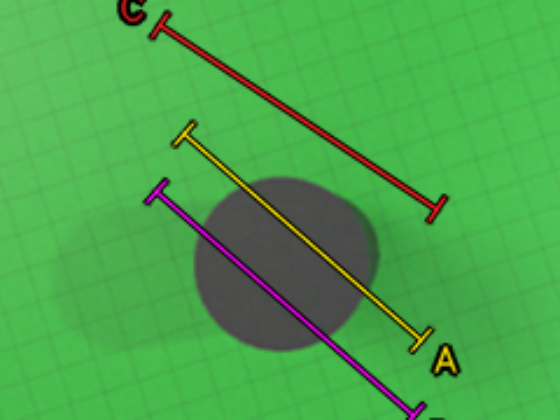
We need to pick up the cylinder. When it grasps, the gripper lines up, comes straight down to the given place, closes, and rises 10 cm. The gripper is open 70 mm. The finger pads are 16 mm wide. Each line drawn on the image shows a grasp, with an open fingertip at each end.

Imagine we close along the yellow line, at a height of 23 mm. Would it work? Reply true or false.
true
